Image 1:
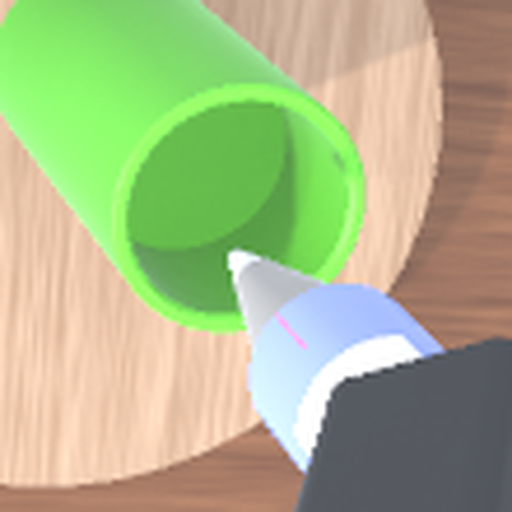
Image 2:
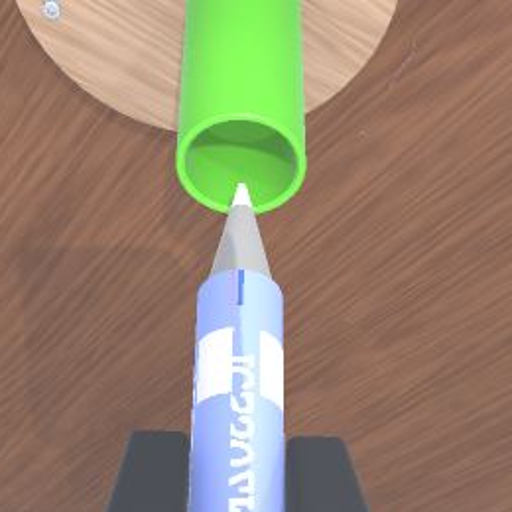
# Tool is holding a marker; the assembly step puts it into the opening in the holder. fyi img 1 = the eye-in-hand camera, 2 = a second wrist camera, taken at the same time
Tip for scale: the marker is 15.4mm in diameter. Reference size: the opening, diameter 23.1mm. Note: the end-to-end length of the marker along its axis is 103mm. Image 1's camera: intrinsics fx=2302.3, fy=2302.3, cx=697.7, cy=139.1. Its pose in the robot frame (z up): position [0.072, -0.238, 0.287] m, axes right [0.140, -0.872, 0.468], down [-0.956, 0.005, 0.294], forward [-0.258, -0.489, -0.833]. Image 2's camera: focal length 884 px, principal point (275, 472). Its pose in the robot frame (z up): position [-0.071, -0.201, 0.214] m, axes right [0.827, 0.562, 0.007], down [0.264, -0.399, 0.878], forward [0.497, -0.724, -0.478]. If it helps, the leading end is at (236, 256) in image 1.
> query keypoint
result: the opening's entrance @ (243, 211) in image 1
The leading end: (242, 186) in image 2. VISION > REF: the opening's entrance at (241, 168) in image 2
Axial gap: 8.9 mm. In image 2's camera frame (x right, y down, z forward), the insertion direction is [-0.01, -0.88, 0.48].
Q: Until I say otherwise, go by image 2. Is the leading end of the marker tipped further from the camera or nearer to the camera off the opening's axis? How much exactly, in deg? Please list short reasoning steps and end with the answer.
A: If it were straight, the marker would be seen about 43° from end-on
It's seen about 43° from end-on
Its back end leans 43 - 43 = 0°
=> 0 degrees
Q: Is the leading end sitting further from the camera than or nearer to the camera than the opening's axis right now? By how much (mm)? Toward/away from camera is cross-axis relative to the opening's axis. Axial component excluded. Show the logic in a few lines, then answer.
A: Image 2: leading end at (242, 186), opening at (241, 168)
Image 1: leading end at (236, 256), opening at (243, 211)
Let g be the gap along the axis, d the offset away from image 2's camera, and s the offset to the right in image 2
s ≈ 0.3 mm
In image 2 it looks 3.3 mm out along the axis: 0.68 g + 0.74 d = 3.3
In image 1 it looks -3.5 mm across the axis (right is positive): 0.97 d + 0.23 s = -3.5
Solving: g = 8.9 mm, d = -3.7 mm
=> 3.7 mm nearer
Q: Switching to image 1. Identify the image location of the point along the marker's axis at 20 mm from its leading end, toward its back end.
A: (302, 330)
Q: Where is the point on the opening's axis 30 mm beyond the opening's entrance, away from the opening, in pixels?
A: (342, 316)
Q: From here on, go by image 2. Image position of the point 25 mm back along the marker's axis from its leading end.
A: (240, 284)
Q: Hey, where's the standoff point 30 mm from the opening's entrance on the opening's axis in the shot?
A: (239, 281)
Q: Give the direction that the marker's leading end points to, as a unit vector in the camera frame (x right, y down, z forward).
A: [-0.01, -0.88, 0.48]
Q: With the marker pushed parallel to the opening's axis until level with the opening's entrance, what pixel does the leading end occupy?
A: (242, 154)
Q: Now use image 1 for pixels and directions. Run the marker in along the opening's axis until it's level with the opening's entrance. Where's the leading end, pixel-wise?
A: (210, 227)
